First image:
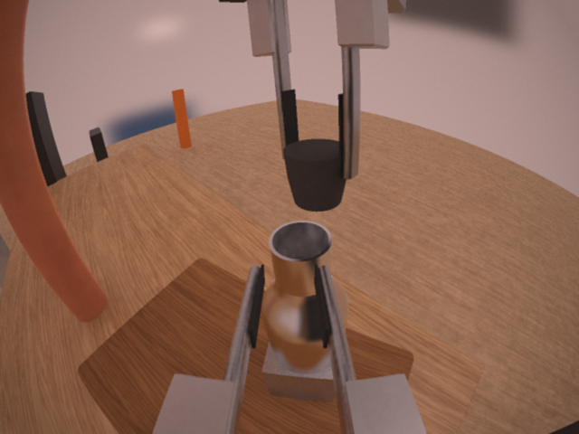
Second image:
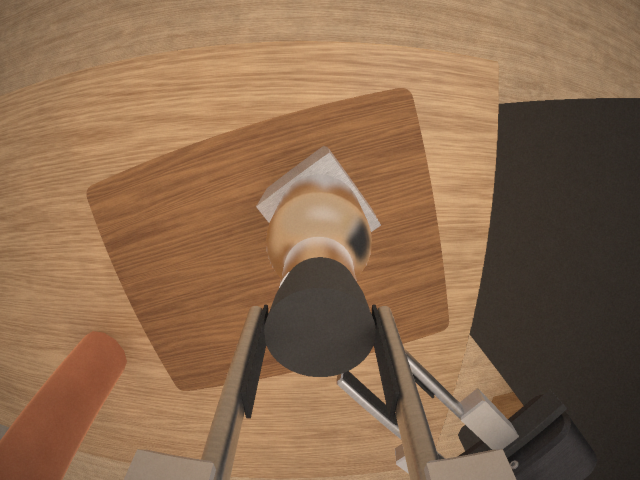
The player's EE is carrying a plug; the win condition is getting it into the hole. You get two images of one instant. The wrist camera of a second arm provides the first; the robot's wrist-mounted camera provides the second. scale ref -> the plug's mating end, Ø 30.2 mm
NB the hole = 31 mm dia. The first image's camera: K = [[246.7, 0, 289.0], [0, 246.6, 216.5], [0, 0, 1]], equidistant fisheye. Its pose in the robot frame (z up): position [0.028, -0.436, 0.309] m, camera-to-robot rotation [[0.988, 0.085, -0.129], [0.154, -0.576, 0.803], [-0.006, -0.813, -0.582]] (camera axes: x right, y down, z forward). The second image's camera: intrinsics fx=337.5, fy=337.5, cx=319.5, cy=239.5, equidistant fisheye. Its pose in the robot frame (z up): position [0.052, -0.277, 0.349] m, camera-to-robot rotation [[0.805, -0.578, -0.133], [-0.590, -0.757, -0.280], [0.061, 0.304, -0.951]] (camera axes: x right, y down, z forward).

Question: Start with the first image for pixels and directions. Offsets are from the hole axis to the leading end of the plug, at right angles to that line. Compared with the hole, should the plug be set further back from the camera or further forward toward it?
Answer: Further forward
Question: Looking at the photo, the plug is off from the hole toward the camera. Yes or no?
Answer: No
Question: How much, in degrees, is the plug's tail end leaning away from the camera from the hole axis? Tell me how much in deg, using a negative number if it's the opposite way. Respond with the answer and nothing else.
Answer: 0
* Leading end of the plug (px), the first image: (317, 198)
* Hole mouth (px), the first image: (300, 239)
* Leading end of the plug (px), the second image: (319, 289)
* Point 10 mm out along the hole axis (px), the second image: (318, 310)
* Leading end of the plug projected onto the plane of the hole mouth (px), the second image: (319, 267)
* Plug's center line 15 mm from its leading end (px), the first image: (317, 172)
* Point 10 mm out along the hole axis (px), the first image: (299, 224)
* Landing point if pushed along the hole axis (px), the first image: (318, 226)
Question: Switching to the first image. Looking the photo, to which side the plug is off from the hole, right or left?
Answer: Right
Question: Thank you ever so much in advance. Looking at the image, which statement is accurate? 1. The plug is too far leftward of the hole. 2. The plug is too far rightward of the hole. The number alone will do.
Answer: 2
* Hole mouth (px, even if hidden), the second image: (318, 298)
